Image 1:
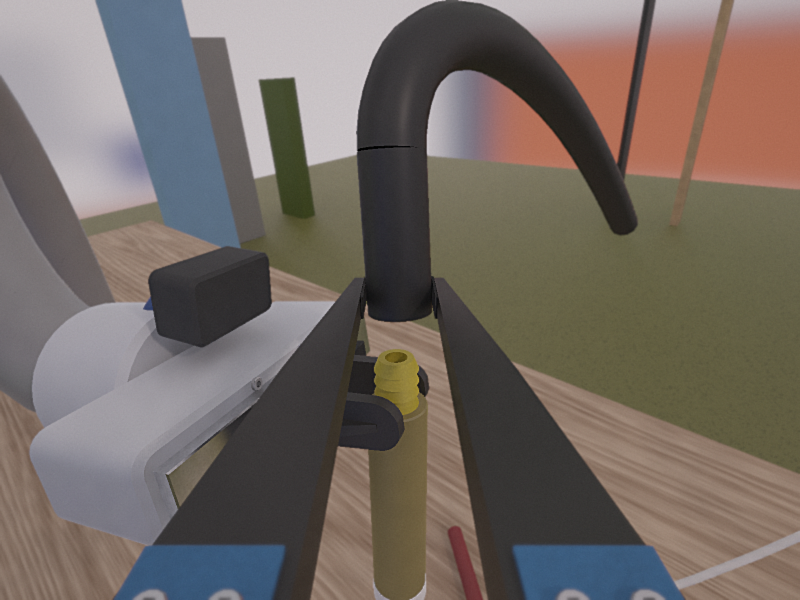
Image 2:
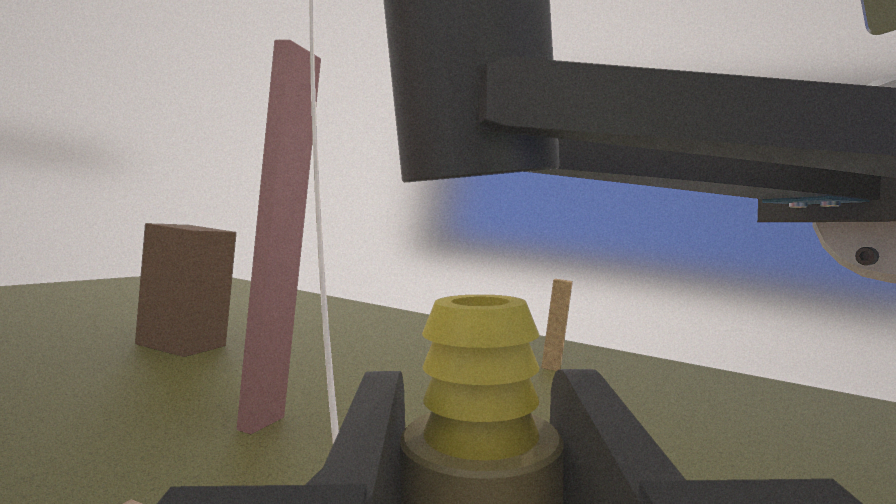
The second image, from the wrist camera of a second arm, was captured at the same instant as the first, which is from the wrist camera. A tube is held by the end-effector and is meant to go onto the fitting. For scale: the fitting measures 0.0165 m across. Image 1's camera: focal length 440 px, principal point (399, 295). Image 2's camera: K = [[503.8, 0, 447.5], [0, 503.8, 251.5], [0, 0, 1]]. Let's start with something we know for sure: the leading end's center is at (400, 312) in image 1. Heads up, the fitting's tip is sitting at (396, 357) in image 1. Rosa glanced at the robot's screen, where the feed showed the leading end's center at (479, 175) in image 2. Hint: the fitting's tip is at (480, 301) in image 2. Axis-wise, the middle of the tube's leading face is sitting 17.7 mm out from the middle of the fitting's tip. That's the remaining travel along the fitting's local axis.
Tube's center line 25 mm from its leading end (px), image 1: (396, 240)
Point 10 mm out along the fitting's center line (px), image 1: (395, 331)
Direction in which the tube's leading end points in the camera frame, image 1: [0.05, 0.97, 0.25]
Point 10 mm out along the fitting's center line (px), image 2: (479, 230)
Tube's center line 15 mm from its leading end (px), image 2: (471, 66)
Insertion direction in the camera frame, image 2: [0.01, 1.00, 0.07]
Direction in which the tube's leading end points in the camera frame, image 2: [0.09, 0.99, 0.14]
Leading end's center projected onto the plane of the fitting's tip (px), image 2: (480, 299)
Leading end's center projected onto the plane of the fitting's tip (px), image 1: (400, 358)

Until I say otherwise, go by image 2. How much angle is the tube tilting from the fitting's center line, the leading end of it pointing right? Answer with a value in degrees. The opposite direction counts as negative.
+4.4

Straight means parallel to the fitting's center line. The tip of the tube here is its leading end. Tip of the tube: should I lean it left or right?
Left.

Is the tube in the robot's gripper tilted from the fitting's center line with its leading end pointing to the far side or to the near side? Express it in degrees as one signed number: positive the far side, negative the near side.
+4.6

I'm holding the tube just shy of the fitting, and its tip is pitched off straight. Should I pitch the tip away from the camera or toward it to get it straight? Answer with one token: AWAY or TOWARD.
TOWARD

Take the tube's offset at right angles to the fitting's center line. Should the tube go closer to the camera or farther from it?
Closer

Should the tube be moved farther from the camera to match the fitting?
No
